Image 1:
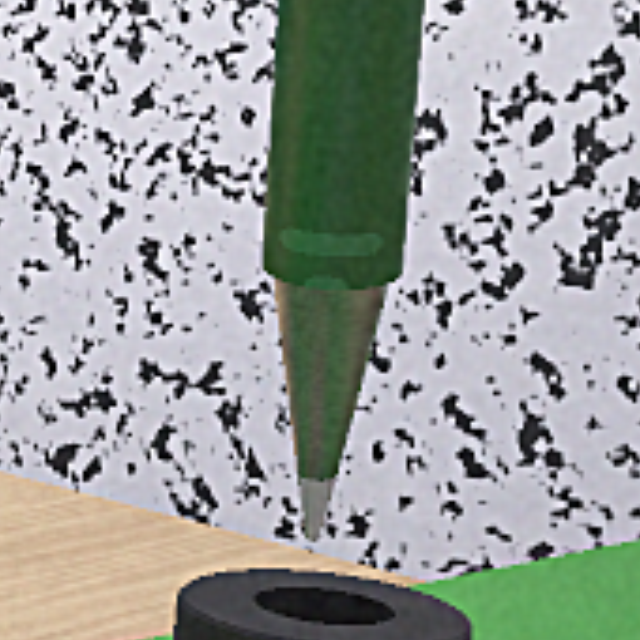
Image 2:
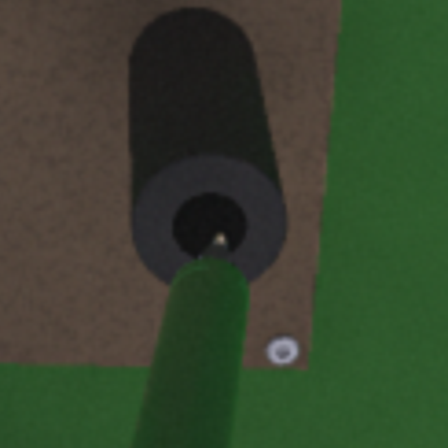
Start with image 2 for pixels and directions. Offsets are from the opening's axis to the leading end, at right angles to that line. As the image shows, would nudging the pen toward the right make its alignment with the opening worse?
Yes
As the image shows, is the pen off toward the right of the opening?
Yes
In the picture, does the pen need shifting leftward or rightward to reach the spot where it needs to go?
It needs shifting leftward.
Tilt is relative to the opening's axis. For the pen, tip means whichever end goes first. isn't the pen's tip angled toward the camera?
no
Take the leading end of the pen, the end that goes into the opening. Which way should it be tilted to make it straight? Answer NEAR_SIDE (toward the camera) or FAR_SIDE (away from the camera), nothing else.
NEAR_SIDE
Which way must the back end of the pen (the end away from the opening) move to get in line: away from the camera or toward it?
Away from the camera
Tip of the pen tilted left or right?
Right
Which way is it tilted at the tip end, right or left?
right
